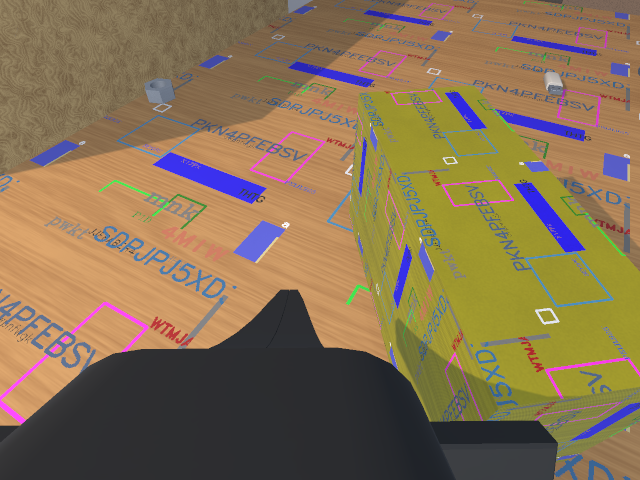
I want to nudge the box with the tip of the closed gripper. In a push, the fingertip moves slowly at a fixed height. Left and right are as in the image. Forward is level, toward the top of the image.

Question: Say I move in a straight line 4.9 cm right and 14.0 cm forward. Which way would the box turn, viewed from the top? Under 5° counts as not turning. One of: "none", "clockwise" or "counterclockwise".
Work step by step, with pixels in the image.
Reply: The push goes from (289, 303) to (381, 113).
In the image, it goes mostly up.
The center of mass is at (452, 258). Projected to the push's height, it's at (465, 225).
The push's line passes left of the center of mass.
Pushing up, left of the center of mass, turns it clockwise.
Answer: clockwise
